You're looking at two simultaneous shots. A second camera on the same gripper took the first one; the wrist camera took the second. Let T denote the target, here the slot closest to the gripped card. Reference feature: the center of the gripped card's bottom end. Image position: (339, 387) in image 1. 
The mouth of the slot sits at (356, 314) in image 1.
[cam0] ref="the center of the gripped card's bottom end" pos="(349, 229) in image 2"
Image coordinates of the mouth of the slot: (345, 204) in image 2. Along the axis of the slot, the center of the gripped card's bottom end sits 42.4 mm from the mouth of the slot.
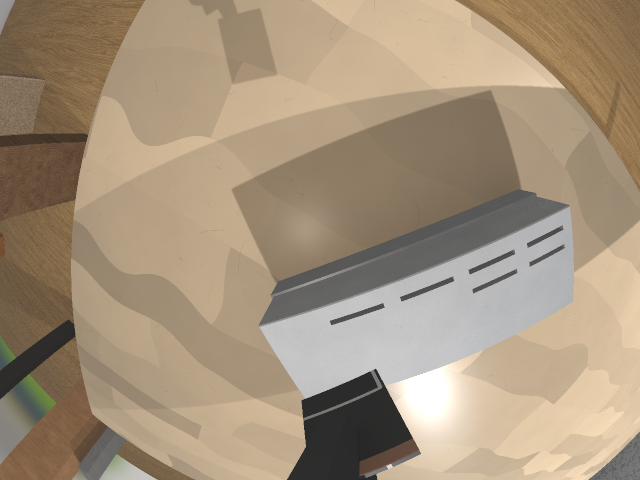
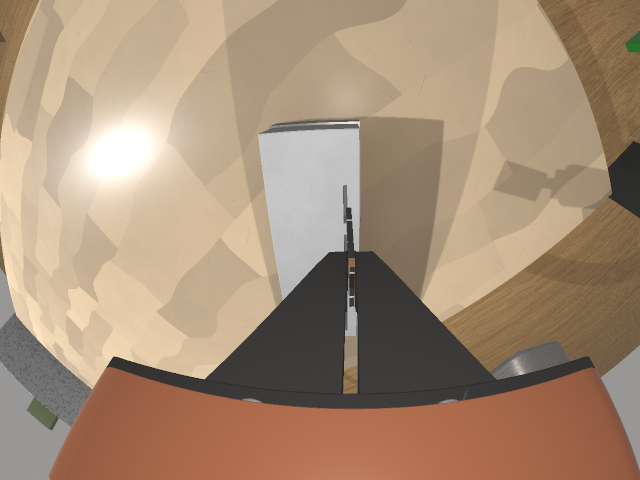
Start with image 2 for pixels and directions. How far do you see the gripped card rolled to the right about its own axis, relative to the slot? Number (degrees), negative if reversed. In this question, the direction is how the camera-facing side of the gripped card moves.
-1
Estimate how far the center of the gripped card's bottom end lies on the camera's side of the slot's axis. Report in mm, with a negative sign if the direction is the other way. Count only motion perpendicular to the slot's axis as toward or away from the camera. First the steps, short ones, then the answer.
Image 2: leading end at (349, 229), slot at (345, 204)
Image 1: leading end at (339, 387), slot at (356, 314)
Let g be the gap along the axis, d the offset away from image 2's camera, and s the offset to the right in image 2
s ≈ 1.9 mm
In image 2 it looks 10.6 mm out along the axis: 0.38 g + 0.93 d - 0.01 s = 10.6
In image 1 it looks 21.7 mm out along the axis: 0.52 g - 0.24 d - 0.82 s = 21.7
Solving: g = 42.1 mm, d = -5.8 mm
So: 5.8
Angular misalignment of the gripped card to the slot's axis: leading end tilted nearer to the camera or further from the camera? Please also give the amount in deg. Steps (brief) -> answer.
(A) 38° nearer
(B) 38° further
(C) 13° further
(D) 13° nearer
Leading end at (349, 229)
30 mm back along its center line: (351, 284)
If it were straight, that would be at (349, 269)
The difference has a component of 16.0 px further from the camera
At about 2.27 px/mm, that's 16.0 / 2.27 = 7.0 mm
Its tail end leans asin(7.0 / 30) = 13° that way, so its leading end points nearer to the camera
So: D
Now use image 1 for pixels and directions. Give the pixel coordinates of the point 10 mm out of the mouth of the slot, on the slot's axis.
(357, 327)
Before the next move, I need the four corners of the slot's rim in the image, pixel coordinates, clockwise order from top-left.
(329, 320), (383, 303), (384, 307), (331, 325)
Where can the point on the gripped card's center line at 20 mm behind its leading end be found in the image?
(354, 436)
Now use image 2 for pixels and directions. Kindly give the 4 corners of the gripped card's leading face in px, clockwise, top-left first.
(346, 207), (351, 207), (351, 248), (347, 249)
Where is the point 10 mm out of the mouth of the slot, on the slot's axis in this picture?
(345, 211)
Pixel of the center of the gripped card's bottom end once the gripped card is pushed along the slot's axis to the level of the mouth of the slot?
(348, 195)
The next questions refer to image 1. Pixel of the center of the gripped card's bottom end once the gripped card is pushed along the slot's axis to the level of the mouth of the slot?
(342, 314)
